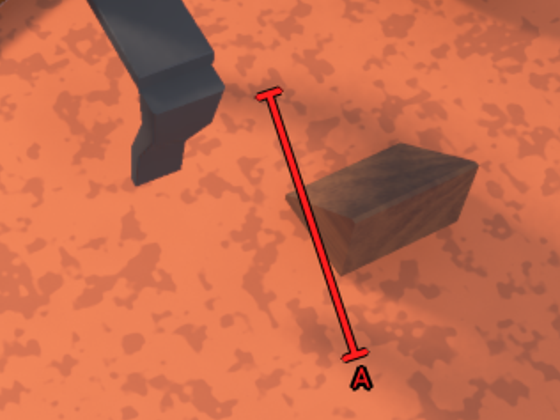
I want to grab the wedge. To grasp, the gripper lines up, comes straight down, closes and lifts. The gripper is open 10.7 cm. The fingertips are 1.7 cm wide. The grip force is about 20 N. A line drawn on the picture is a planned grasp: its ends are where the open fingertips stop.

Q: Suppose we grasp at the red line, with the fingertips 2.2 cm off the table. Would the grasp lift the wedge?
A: No.
